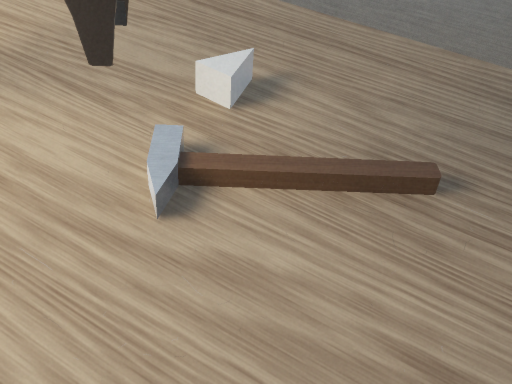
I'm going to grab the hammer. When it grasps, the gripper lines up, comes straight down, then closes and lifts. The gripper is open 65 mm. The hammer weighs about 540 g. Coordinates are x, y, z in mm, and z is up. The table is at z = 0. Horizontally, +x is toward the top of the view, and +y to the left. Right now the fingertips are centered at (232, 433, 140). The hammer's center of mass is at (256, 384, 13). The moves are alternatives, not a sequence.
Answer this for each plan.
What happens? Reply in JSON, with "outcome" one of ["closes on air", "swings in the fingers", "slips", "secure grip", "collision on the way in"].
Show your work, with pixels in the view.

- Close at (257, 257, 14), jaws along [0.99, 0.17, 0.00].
Open fingertips: (312, 148) and (330, 191)
Their height above the table: 14 mm
Way in: clear.
The fingers overlap it by 6 mm from their tips.
Width at the pads: 26 mm
Once gripped, the pads press on it about 10° from head-on.
Weight: about 540 g
Center of mass: (184, 163), 127 mm horizontally from the middle of where it's gripped
That's more twist than the pads can resist.
Answer: {"outcome": "swings in the fingers"}

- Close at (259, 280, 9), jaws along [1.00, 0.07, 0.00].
Open fingertips: (291, 150) and (300, 193)
Their height above the table: 9 mm
Way in: clear.
The fingers overlap it by 11 mm from their tips.
Width at the pads: 24 mm
Once gripped, the pads press on it head-on.
Weight: about 540 g
Center of mass: (184, 163), 104 mm horizontally from the middle of where it's gripped
That's more twist than the pads can resist.
Answer: {"outcome": "swings in the fingers"}

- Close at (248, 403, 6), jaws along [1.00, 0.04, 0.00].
Open fingertips: (165, 153) and (159, 197)
Their height above the table: 6 mm
Way in: a finger hits the hammer at (156, 135).
Answer: {"outcome": "collision on the way in"}
